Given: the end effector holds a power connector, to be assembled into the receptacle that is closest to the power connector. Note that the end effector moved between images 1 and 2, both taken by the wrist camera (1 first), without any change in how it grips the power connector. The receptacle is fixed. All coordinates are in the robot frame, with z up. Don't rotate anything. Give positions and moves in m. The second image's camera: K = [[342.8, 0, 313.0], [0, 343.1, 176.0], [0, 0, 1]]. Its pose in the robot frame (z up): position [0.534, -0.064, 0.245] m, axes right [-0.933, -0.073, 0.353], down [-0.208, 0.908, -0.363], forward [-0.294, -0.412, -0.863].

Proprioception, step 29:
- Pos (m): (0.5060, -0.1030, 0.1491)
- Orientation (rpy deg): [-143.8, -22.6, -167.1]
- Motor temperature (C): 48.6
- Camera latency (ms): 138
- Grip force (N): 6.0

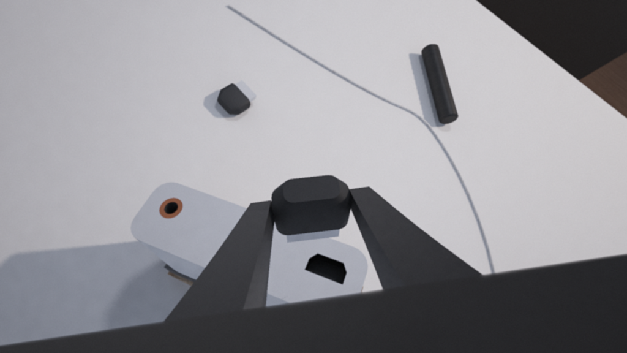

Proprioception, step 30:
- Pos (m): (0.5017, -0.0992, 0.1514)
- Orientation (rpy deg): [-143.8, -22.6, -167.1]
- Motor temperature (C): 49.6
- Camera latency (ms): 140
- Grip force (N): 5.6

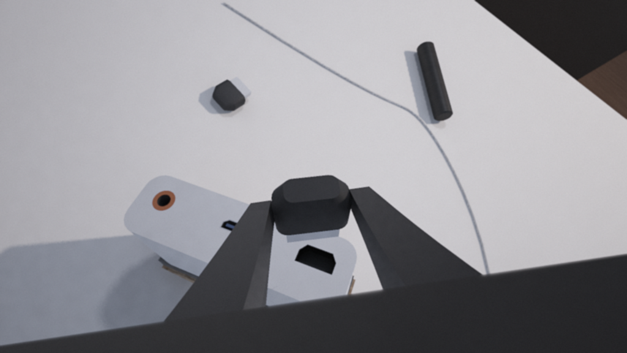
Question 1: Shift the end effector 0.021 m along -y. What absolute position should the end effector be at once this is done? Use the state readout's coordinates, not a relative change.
(0.5017, -0.1202, 0.1514)
